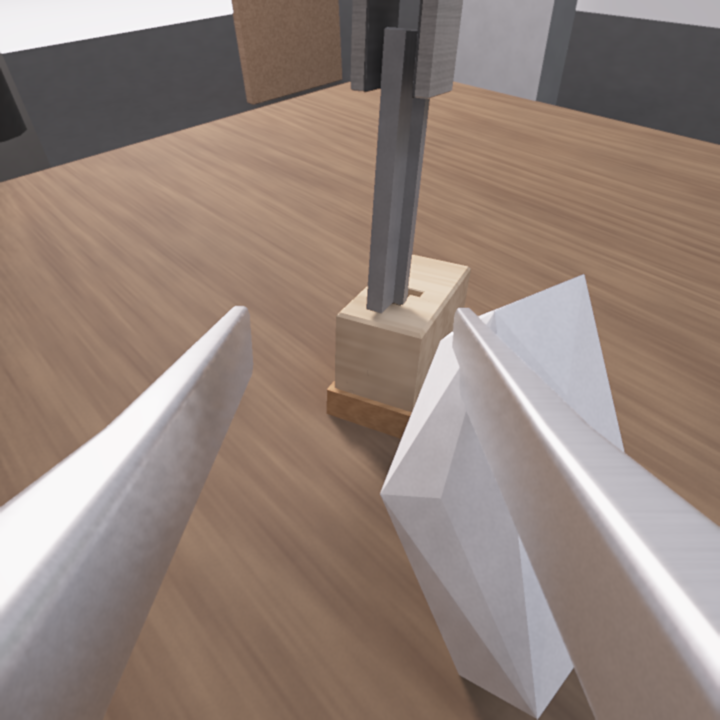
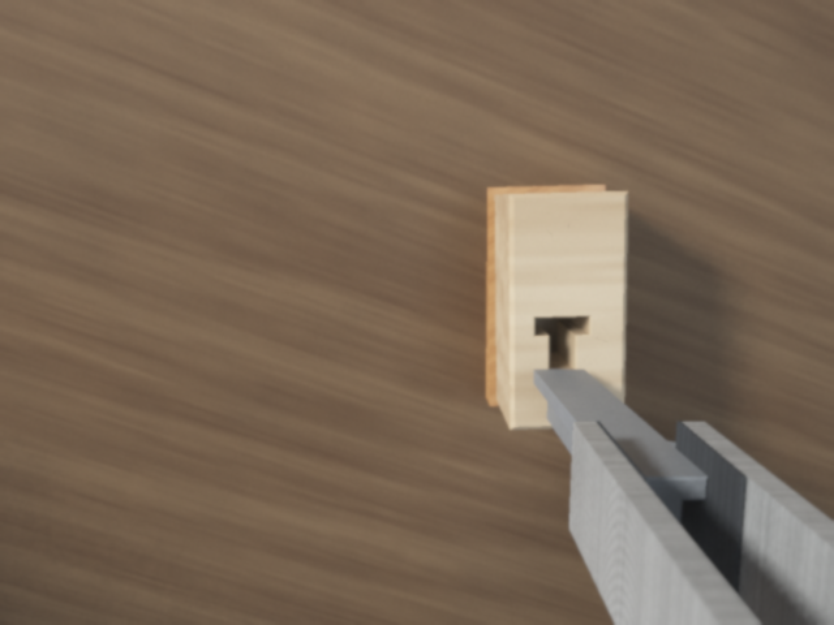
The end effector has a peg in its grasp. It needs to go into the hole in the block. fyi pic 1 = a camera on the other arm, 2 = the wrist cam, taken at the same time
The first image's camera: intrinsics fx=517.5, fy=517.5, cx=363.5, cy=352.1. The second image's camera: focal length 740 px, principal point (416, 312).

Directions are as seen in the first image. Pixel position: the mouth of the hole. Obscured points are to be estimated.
(398, 294)
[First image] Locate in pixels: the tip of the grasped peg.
(381, 304)
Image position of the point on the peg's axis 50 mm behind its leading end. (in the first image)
(396, 137)
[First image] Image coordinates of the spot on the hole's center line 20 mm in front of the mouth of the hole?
(404, 238)
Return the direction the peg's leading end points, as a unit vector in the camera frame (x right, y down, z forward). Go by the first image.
[-0.06, 0.84, 0.53]
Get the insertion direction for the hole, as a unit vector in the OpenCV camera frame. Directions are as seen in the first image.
[-0.05, 0.84, 0.55]
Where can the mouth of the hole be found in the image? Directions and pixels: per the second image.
(562, 344)
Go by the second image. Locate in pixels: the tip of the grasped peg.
(558, 393)
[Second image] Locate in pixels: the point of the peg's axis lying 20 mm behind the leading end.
(576, 415)
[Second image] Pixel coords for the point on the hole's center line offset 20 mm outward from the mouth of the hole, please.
(581, 362)
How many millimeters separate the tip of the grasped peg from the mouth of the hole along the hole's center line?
1.5 mm
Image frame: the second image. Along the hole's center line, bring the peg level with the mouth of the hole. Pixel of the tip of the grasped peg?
(556, 392)
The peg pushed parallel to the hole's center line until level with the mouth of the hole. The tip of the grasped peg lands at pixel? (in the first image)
(381, 308)
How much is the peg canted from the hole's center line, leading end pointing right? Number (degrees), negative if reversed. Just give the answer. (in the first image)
-1
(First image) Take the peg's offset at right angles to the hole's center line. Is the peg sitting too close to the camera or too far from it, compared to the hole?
Too close
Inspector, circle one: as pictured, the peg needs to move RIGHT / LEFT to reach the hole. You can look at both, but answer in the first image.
Right
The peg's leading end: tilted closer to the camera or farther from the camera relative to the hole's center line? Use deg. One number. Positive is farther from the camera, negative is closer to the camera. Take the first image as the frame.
-1
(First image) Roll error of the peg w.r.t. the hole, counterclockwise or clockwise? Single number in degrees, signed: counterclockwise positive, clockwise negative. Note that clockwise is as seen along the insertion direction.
-2
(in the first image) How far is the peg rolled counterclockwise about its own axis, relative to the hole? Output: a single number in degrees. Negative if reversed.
-2
